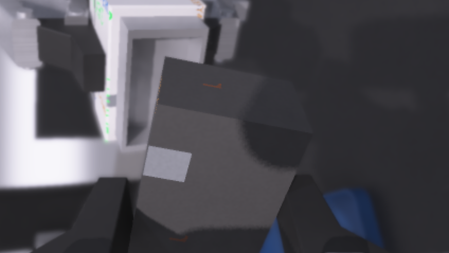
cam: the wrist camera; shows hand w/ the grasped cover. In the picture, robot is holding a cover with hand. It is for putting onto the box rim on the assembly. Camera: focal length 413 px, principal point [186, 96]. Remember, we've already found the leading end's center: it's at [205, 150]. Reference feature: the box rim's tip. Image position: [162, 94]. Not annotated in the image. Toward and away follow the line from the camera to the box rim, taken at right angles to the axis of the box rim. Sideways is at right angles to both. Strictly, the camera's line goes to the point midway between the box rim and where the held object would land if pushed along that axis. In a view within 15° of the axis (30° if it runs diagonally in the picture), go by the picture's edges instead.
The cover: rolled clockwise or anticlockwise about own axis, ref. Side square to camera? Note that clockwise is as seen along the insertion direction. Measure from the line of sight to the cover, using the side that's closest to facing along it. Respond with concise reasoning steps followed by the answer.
Across its leading end, its midline runs from [148, 140] to [260, 160]
Square to the camera, that would run from [147, 151] to [263, 149]
So it's rolled about 14° clockwise
So: clockwise
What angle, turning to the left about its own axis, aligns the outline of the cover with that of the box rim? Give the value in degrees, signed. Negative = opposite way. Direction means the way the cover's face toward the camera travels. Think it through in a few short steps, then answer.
Across its leading end, its midline runs from [148, 140] to [260, 160]
Matched to the box rim, that would run from [147, 144] to [261, 156]
So it's rolled about 5° to the right
So: 5
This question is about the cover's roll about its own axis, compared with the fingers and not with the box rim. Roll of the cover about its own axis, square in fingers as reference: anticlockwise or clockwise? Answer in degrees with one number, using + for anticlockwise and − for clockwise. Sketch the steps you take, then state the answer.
Across its leading end, its midline runs from [148, 140] to [260, 160]
Square in the fingers, that would run from [147, 151] to [263, 149]
So it's rolled about 14° clockwise
So: -14
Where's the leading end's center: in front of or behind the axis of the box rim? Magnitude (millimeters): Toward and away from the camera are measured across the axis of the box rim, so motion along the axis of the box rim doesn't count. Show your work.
Leading end at [205, 150], box rim at [162, 94]
Gap along the axis ≈ 24.4 mm
Pushed straight on, it lands at [171, 95]
Its miss has a component of 6.1 px away from the viewer
Scale that way ≈ 2.92 px/mm
Offset = 6.1 / 2.92 = 2.1 mm
So: behind, 2.1 mm
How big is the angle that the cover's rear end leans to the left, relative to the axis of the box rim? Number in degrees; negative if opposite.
18
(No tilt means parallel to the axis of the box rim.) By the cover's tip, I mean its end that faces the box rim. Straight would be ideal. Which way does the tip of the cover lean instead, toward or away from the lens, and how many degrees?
Away from the lens, 12°
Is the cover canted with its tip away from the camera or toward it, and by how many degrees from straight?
Tip away from the camera, 12°
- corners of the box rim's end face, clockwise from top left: [128, 30], [208, 28], [190, 144], [121, 153]
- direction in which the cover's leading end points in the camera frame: [0.02, -0.50, 0.86]
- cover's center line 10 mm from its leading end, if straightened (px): [222, 179]
